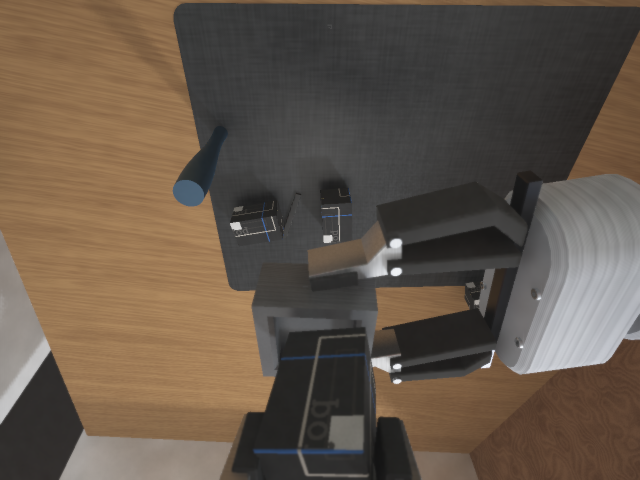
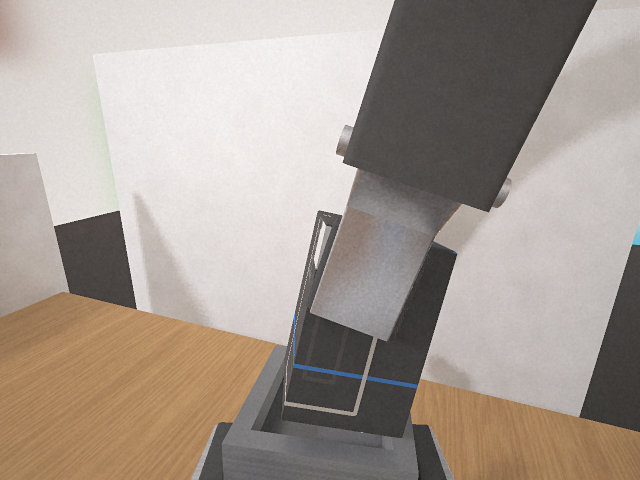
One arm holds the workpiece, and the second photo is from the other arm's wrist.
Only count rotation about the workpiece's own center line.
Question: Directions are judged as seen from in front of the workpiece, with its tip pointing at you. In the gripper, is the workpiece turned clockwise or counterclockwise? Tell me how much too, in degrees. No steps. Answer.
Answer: clockwise, 12°
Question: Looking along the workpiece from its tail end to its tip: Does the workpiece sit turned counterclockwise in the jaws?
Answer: yes
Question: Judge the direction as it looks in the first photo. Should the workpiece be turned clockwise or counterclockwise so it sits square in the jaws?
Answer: clockwise
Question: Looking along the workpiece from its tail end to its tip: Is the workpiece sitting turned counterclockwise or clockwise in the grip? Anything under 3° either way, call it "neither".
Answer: counterclockwise
